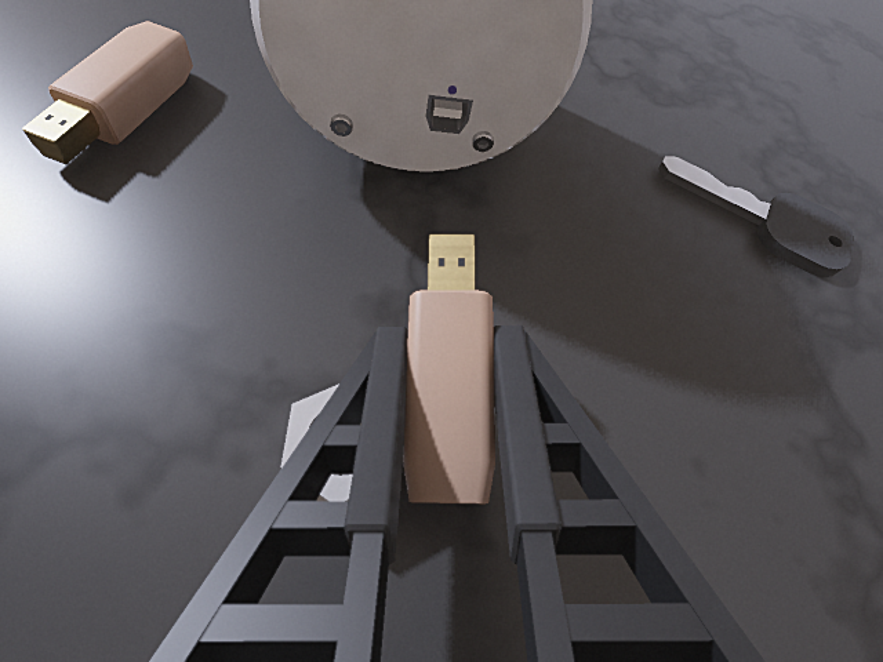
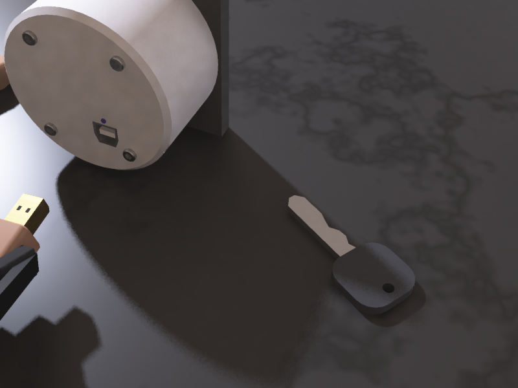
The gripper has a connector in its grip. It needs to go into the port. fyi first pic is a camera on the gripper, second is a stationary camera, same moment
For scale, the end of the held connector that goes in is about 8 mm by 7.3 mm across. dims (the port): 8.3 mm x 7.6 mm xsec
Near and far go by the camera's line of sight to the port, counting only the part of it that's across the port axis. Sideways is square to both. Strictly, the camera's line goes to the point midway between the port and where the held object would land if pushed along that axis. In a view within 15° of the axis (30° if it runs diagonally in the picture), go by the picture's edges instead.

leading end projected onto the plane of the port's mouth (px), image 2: (105, 129)
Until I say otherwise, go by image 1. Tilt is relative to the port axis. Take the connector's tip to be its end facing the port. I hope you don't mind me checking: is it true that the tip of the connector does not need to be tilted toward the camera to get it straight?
Yes
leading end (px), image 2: (38, 202)
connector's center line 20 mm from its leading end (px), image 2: (2, 252)
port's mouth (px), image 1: (447, 115)
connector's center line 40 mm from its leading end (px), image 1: (449, 465)
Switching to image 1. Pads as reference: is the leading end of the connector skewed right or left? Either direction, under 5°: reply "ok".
ok
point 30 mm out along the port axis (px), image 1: (449, 213)
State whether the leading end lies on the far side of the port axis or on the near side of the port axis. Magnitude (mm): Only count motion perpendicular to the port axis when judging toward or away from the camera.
near side, 2.7 mm
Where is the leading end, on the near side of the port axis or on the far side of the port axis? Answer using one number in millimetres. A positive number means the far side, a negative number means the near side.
-2.7
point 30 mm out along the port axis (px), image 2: (57, 188)
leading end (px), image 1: (451, 244)
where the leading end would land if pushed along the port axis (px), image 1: (449, 105)
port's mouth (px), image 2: (106, 134)
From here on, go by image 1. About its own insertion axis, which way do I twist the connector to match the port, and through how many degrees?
Clockwise, through 9 degrees.
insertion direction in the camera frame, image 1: [0.00, -0.87, 0.49]
